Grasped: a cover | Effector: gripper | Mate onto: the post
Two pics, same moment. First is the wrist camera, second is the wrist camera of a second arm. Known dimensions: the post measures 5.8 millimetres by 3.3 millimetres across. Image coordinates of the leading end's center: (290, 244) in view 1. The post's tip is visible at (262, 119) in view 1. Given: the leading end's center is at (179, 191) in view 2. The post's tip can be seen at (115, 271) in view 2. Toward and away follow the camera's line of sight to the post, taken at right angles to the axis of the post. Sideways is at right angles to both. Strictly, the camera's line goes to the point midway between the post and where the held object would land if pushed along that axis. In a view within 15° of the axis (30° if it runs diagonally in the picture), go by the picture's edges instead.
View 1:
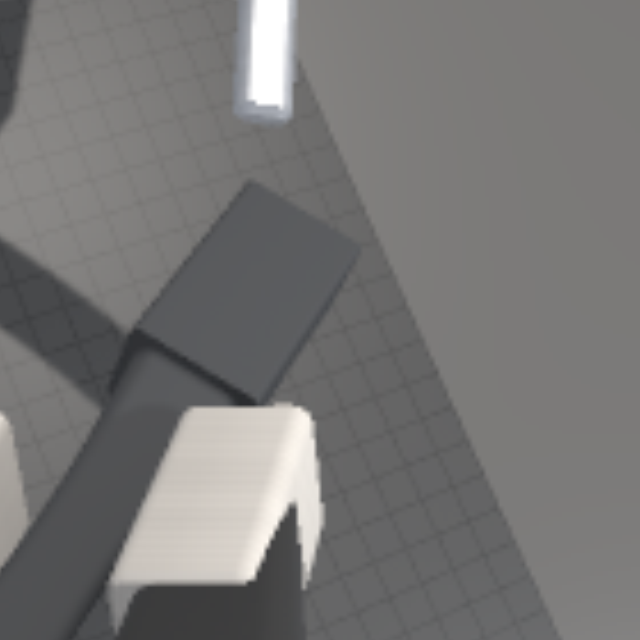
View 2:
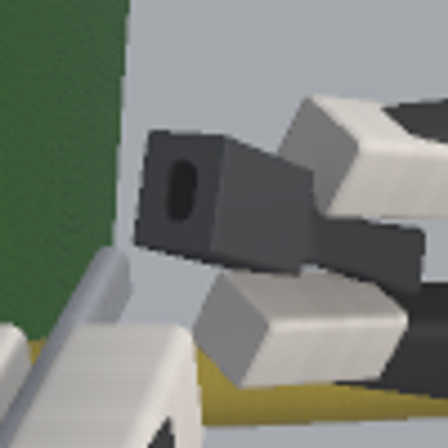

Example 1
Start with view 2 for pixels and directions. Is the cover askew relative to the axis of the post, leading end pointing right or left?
left
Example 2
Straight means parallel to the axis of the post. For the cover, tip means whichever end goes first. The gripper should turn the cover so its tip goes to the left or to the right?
So the tip goes to the right.
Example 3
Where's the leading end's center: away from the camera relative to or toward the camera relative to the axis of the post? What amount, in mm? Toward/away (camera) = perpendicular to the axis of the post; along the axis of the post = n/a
4 mm toward
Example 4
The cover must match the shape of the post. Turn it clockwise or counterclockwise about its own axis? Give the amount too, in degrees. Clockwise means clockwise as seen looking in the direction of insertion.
3° clockwise
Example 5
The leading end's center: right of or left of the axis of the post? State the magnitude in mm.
2 mm right
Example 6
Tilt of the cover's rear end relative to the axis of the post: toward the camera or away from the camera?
away
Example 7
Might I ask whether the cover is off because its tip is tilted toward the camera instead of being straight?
Yes
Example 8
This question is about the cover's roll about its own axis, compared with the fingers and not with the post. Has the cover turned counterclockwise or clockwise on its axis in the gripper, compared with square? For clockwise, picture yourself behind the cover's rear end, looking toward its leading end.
clockwise
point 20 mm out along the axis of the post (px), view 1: (256, 312)
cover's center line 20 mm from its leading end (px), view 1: (191, 382)
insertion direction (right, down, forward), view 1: [-0.06, -0.92, 0.38]
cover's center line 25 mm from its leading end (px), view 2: (280, 223)
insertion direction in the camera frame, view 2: [0.00, 0.44, -0.90]
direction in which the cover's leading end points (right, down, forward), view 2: [-0.25, -0.08, -0.96]
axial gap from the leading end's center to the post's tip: 14 mm
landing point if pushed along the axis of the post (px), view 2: (148, 251)
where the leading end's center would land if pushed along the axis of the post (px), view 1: (294, 106)
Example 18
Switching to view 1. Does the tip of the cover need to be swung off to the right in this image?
No.
